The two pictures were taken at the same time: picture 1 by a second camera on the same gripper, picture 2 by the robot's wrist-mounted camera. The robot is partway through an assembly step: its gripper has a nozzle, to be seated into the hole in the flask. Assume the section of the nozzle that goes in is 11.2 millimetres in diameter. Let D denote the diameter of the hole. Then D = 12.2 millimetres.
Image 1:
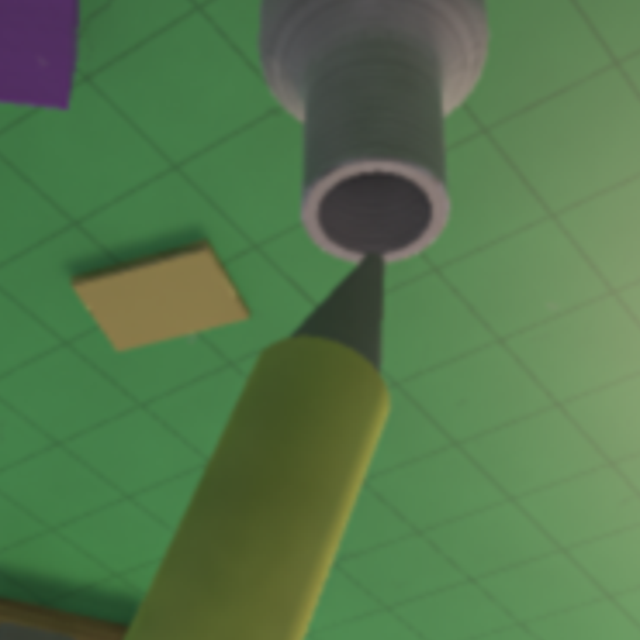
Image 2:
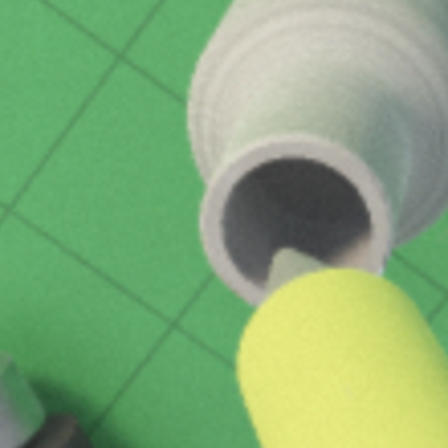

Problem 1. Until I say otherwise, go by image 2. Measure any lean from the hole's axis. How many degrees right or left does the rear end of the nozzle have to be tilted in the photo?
16° left.

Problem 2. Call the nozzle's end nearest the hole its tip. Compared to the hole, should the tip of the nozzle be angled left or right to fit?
Right.
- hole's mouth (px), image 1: [374, 214]
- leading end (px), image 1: [374, 260]
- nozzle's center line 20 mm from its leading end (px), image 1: [319, 391]
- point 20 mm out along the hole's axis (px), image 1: [376, 355]
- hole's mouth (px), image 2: [296, 229]
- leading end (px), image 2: [286, 261]
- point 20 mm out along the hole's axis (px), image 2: [263, 324]
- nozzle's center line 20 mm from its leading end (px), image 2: [335, 361]
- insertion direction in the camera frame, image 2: [0.03, -0.36, 0.93]
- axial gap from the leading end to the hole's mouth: 7 mm
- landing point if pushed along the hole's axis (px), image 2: [297, 230]
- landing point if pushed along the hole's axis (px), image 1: [374, 213]

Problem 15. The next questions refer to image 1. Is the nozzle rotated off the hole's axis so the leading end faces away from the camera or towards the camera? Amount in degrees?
6° away

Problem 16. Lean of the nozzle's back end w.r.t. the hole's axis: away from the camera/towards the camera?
towards
